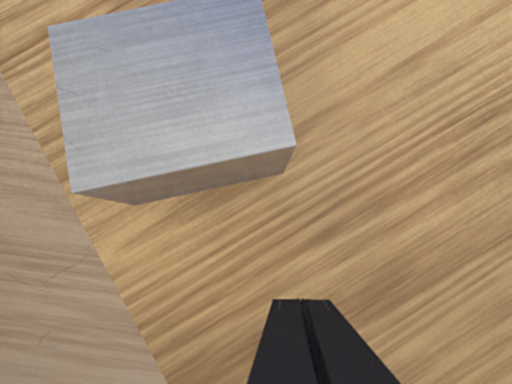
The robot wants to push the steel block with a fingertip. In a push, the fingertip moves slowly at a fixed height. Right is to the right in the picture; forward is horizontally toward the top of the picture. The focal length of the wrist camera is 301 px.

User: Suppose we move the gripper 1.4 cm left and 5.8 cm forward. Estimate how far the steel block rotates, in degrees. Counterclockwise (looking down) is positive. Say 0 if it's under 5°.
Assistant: 13

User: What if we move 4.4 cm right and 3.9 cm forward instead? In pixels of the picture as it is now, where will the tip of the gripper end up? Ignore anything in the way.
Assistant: [416, 195]

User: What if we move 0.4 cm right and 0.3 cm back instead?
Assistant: [311, 313]
